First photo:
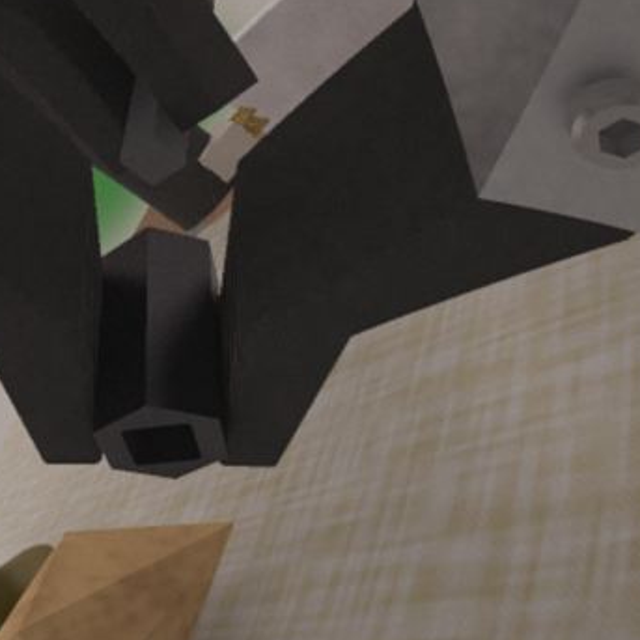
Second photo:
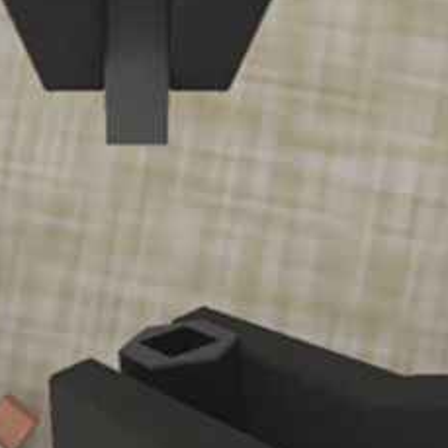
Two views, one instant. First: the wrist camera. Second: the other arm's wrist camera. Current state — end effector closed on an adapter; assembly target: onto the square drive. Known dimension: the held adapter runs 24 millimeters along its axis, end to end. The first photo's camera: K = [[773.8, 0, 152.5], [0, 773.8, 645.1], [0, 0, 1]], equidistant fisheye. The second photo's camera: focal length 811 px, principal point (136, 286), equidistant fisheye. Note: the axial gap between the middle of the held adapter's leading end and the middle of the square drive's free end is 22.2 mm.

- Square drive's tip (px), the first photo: (152, 162)
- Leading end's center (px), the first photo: (161, 267)
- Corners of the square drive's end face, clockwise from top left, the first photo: (118, 161), (152, 138), (186, 165), (152, 186)
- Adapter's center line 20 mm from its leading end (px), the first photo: (162, 409)
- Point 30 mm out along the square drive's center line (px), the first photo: (129, 337)
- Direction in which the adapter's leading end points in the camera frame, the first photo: [0.00, -0.96, 0.30]
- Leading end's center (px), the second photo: (178, 341)
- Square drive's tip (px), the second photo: (136, 140)
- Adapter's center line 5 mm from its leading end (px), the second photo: (182, 381)
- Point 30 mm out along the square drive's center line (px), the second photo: (136, 402)
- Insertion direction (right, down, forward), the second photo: [0.00, -0.95, -0.31]
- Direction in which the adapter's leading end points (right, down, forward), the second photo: [-0.11, -0.94, -0.31]
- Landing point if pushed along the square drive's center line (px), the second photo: (181, 141)
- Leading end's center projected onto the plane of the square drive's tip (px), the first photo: (175, 144)
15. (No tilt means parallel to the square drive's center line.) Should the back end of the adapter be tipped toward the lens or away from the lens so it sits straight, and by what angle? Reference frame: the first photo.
Away from the lens, 4.7°
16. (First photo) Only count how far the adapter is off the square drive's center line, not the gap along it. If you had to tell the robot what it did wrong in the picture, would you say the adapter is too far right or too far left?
I'd say it's too far right.
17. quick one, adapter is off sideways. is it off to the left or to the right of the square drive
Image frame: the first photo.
to the right
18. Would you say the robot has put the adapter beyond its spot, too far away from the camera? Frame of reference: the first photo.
No
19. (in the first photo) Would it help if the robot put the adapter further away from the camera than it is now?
Yes
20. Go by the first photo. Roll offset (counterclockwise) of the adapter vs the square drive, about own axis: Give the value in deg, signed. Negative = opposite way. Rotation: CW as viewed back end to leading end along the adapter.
-32.2
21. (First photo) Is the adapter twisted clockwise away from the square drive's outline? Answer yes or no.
Yes
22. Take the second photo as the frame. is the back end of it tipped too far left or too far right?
right
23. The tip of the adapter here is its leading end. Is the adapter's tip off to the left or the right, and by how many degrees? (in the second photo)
The left, 6.4°
